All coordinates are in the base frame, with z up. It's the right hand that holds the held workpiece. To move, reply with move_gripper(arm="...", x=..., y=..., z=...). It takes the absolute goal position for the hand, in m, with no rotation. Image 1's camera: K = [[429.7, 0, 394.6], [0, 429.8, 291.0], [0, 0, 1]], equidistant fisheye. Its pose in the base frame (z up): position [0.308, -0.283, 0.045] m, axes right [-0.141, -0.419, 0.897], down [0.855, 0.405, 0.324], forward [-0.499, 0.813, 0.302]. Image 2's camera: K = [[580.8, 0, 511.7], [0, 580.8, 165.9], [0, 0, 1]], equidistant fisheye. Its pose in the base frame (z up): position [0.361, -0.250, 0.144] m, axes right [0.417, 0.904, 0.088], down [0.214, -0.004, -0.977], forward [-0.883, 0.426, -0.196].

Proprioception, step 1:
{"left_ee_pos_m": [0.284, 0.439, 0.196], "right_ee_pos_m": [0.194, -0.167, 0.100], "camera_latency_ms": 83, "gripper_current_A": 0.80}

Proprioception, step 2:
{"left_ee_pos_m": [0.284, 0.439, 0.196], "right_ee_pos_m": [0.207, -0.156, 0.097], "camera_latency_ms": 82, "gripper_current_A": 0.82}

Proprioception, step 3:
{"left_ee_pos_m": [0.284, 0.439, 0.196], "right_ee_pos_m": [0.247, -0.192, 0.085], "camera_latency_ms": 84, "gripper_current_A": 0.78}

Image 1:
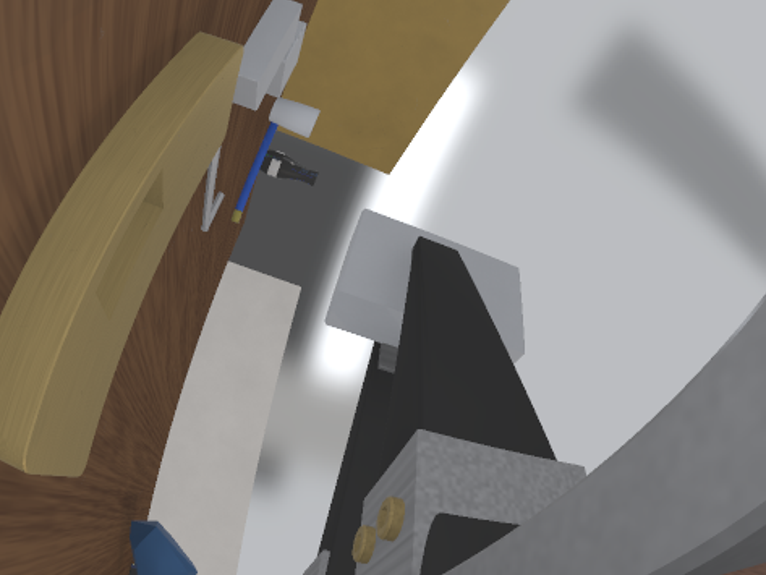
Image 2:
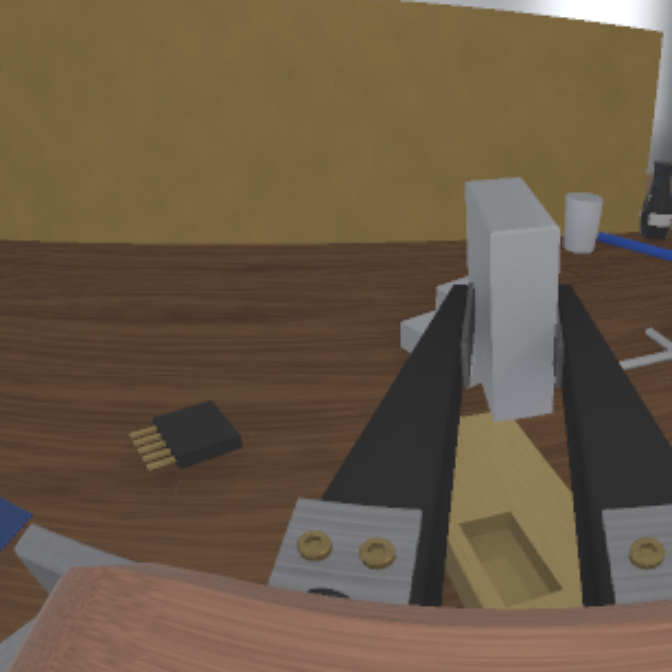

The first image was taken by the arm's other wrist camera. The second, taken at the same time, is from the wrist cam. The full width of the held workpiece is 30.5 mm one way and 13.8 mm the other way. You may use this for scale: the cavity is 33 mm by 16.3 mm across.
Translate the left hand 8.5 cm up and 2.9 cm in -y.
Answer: move_gripper(arm="left", x=0.284, y=0.410, z=0.281)
